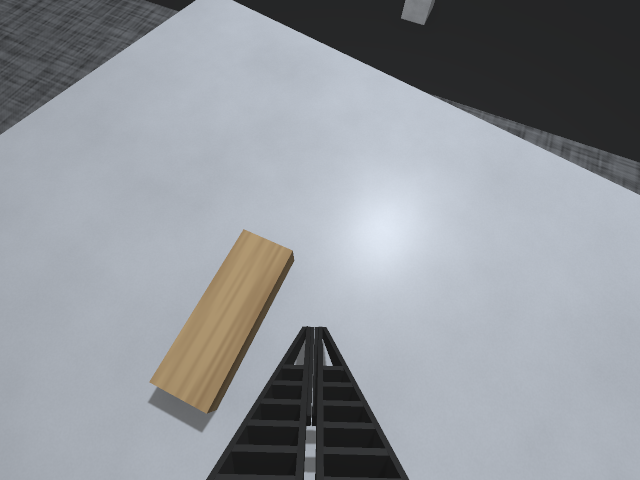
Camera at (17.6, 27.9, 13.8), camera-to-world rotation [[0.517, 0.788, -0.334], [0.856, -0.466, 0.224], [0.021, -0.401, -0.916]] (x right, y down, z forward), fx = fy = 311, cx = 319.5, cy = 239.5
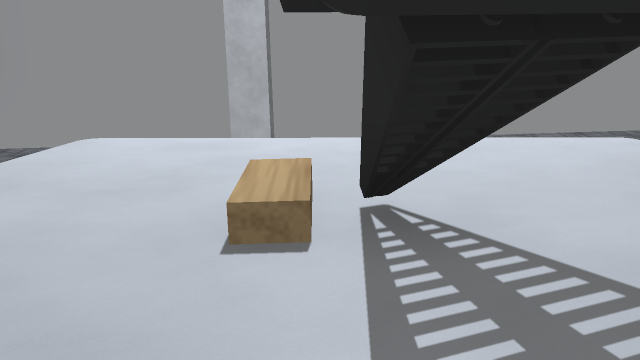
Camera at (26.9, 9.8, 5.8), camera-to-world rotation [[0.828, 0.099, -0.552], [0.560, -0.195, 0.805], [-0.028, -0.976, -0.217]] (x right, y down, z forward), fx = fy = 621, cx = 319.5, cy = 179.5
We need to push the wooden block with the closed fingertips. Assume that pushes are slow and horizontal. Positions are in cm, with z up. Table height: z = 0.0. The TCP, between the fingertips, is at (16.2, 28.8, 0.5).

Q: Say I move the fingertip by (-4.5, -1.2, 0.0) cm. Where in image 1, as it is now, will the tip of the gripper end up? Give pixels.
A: (241, 256)

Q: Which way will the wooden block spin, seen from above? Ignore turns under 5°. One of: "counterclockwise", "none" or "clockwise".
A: counterclockwise

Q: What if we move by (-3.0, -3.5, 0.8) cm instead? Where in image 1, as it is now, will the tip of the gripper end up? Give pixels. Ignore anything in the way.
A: (200, 307)
